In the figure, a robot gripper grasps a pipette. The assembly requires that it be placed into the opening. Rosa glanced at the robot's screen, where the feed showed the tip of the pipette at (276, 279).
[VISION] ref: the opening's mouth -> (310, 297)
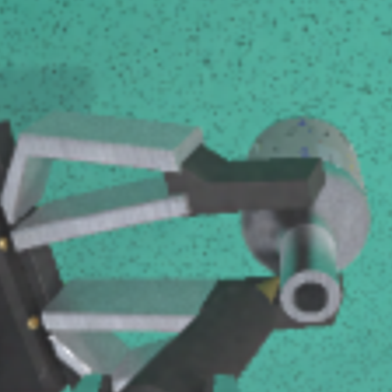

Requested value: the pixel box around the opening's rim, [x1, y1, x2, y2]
[292, 281, 329, 313]
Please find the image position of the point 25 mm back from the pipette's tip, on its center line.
(253, 306)
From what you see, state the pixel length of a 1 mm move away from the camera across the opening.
2.9
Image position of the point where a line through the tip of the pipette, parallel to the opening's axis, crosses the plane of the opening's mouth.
(276, 276)
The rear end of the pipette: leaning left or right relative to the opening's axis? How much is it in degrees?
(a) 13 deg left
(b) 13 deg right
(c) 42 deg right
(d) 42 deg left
a
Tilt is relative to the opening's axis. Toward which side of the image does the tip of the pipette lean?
Right
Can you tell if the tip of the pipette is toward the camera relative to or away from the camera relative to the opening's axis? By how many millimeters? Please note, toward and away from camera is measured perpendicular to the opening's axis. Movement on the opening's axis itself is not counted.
Toward, 7.6 mm
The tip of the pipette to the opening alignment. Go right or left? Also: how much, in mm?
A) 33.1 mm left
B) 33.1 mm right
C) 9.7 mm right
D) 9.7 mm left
C
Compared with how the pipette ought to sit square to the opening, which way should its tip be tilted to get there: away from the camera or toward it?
Toward it
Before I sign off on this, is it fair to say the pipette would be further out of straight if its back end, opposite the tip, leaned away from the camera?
No
